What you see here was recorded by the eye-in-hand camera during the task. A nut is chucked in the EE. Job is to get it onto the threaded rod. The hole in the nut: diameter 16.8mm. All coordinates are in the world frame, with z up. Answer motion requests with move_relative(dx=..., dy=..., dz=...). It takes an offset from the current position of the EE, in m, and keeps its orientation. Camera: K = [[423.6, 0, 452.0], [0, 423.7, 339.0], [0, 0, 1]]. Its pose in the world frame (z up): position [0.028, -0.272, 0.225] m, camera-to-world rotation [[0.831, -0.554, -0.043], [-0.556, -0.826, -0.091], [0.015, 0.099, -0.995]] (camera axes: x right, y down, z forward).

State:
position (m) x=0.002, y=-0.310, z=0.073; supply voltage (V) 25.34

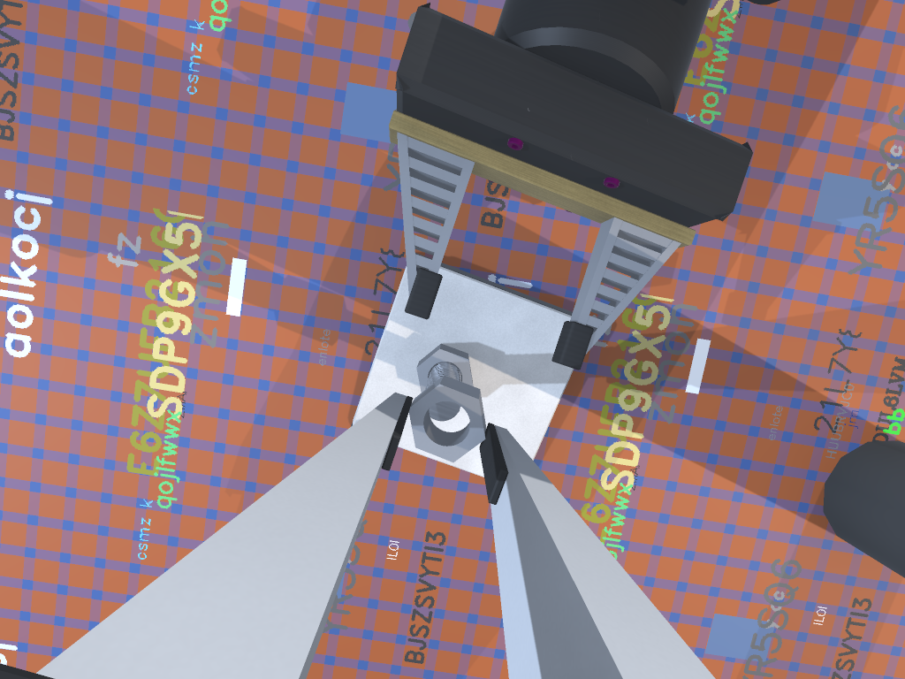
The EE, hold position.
move_relative(dx=0.000, dy=0.000, dz=0.000)
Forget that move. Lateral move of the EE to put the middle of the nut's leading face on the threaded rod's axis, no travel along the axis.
move_relative(dx=-0.002, dy=0.003, dz=0.000)
